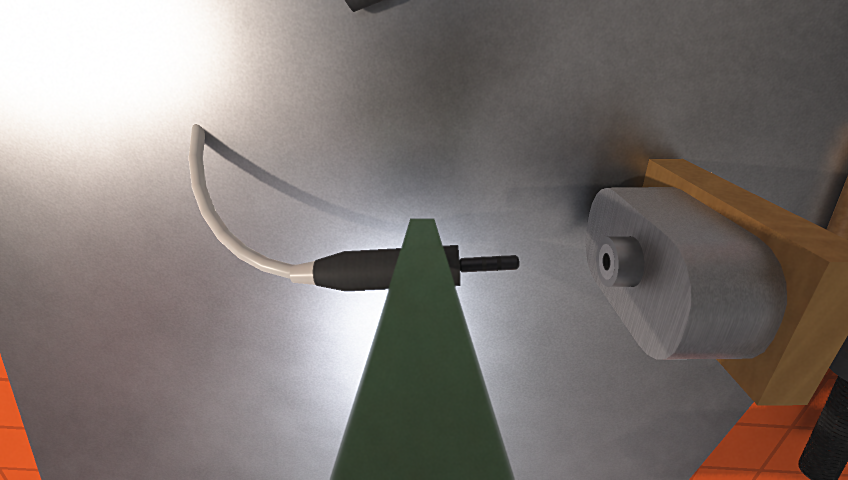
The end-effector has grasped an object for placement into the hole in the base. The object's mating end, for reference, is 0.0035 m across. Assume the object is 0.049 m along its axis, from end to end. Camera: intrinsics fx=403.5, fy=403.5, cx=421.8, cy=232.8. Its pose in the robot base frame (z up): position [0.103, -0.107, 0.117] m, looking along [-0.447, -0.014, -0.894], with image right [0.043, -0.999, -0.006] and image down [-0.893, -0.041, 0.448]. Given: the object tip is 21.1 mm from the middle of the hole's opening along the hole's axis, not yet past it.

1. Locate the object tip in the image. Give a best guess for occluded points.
(518, 262)
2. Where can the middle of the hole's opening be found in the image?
(606, 261)
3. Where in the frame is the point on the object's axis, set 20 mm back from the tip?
(434, 266)
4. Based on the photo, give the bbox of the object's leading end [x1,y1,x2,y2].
[517, 257, 519, 267]
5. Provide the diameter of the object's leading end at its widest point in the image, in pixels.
10
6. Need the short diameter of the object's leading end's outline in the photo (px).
2
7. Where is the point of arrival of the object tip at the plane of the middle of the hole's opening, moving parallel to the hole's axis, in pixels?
(607, 261)
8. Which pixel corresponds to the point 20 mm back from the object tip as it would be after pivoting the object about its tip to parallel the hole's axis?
(434, 263)
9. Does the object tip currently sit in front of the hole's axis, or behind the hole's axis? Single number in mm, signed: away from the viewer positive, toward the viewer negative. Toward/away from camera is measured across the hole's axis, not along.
-1
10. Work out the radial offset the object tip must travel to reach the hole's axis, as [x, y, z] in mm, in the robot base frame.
[-0.4, 0.0, -0.5]
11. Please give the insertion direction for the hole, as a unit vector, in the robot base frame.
[0.06, -1.00, 0.00]
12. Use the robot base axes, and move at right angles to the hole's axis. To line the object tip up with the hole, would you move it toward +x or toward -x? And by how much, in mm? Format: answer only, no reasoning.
0 mm
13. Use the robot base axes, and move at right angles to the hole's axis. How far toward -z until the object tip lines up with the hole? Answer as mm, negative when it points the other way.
0
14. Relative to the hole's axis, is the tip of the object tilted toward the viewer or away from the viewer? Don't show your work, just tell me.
Toward
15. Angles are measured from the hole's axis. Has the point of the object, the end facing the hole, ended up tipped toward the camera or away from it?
Toward the camera
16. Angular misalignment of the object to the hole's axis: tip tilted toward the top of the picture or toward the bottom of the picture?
Up
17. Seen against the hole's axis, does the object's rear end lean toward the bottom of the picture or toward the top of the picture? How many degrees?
2 degrees down
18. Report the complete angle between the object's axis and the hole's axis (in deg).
4
